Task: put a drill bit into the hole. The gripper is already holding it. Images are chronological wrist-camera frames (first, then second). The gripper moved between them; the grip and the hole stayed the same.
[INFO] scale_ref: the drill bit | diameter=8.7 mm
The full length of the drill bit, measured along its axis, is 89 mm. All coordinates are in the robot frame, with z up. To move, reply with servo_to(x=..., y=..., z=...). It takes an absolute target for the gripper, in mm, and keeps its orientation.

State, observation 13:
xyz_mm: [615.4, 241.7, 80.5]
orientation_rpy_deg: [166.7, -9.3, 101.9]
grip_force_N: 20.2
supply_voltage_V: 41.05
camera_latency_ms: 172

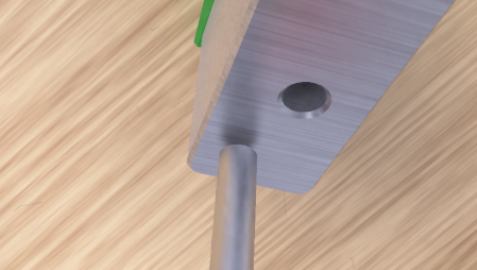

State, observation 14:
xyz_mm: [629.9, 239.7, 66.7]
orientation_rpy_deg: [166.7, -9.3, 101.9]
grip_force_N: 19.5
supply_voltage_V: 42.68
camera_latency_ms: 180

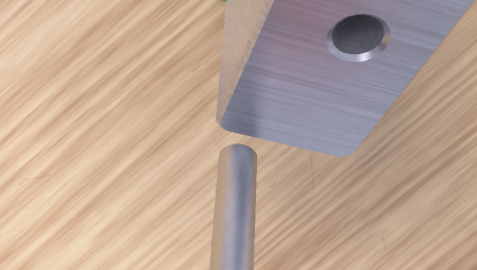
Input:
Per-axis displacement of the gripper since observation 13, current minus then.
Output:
[14.5, -2.0, -13.8]

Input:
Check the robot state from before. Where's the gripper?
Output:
[629.9, 239.7, 66.7]
